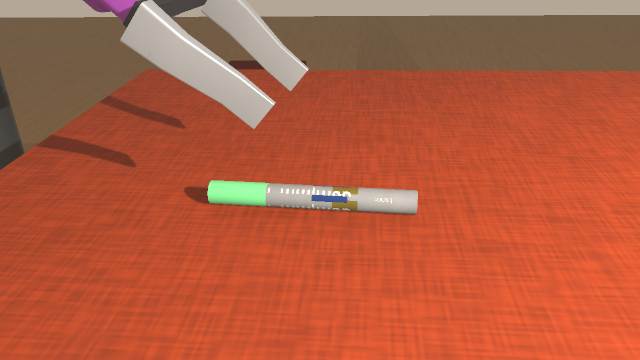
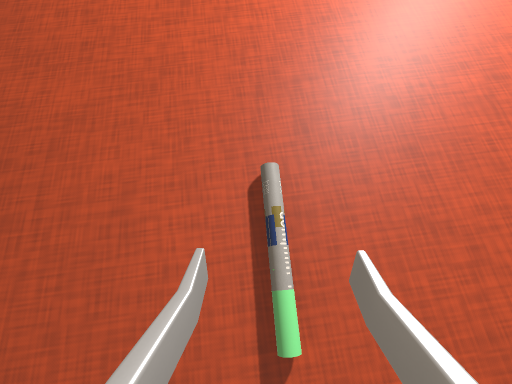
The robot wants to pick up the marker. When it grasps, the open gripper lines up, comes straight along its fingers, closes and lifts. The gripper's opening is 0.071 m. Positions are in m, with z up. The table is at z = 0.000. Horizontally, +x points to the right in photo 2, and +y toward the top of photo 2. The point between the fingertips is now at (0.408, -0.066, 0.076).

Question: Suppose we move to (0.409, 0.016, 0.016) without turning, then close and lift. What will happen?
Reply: It's held firmly, and lifts cleanly.

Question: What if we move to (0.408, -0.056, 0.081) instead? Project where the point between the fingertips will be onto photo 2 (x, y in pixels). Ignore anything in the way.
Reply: (279, 243)

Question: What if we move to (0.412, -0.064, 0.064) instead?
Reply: (285, 262)

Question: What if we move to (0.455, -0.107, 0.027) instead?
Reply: (353, 341)
